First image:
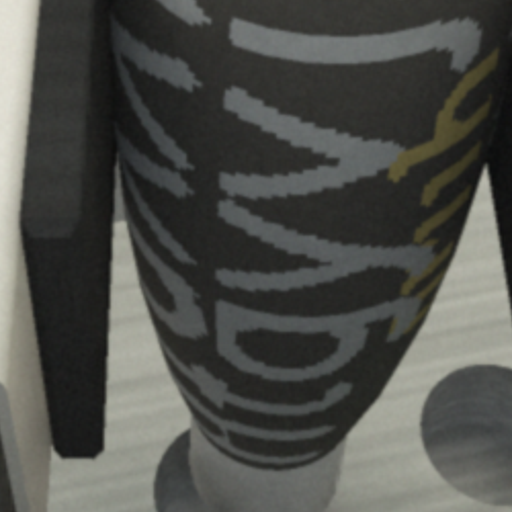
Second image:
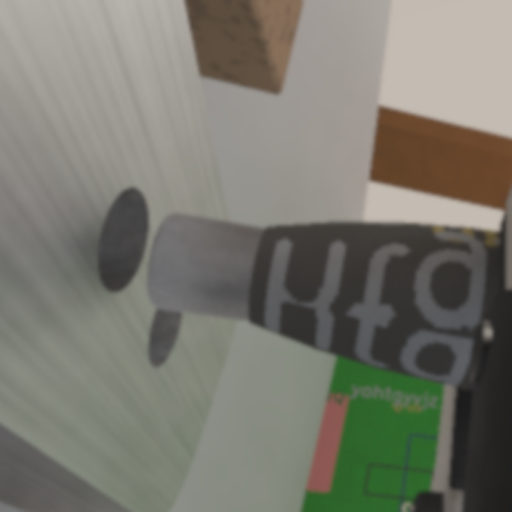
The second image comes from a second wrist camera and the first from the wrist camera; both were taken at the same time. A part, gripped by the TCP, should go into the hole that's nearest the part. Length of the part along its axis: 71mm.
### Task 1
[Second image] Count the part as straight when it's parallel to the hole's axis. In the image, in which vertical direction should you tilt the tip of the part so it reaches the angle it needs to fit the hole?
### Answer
Up
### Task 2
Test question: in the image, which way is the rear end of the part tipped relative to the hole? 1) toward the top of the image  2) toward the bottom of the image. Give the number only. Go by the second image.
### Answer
1
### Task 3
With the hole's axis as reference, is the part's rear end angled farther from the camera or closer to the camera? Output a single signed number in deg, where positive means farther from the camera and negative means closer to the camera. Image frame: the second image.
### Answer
2
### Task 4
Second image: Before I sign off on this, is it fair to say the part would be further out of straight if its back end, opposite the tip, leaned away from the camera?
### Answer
Yes
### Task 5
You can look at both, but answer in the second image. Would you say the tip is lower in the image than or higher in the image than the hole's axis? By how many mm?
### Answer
1.3 mm lower
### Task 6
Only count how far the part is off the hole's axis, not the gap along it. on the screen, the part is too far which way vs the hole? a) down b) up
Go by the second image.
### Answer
a
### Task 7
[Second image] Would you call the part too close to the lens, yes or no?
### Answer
No
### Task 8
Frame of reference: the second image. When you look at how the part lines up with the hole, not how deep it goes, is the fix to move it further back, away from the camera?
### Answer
No
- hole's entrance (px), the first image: [230, 489]
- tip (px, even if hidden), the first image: [264, 464]
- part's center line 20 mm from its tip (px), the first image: [282, 290]
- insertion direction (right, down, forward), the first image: [0.00, 0.70, 0.71]
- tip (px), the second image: [165, 260]
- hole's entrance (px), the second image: [125, 240]
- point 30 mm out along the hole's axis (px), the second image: [428, 296]
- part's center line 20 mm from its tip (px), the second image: [364, 291]
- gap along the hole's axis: 3.2 mm
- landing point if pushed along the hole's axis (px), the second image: [130, 254]
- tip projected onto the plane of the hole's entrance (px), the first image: [263, 485]
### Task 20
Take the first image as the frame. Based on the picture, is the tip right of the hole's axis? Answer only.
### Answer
yes
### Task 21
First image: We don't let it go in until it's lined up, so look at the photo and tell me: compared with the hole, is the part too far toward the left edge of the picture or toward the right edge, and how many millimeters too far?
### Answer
Toward the right edge, 2.2 mm
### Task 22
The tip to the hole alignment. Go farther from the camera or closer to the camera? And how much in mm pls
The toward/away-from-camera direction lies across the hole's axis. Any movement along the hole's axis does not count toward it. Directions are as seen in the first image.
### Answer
0.5 mm closer
